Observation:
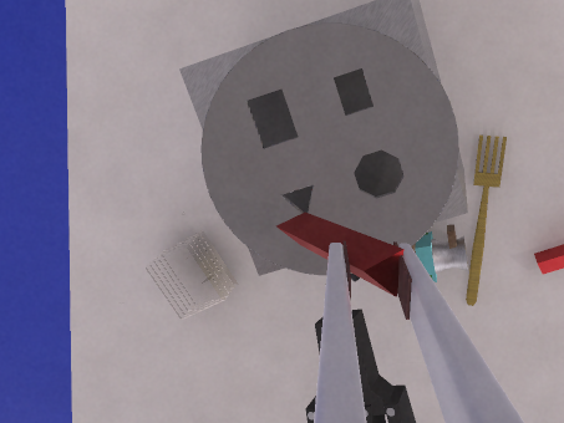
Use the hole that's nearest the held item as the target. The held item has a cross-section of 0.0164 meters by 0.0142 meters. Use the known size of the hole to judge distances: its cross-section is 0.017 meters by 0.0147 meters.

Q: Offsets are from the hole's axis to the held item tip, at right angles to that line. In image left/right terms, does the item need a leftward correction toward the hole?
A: No

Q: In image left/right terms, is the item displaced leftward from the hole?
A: Yes

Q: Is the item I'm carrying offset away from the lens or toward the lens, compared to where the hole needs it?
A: It's offset away from the lens.

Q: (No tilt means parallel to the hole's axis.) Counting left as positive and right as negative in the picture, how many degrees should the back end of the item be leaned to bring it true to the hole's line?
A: 23°

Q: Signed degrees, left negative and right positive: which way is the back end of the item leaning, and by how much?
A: +23°

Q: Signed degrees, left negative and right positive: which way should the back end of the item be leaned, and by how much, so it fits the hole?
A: -23°

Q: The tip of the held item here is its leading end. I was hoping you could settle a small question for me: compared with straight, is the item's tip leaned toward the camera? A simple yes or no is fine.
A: No
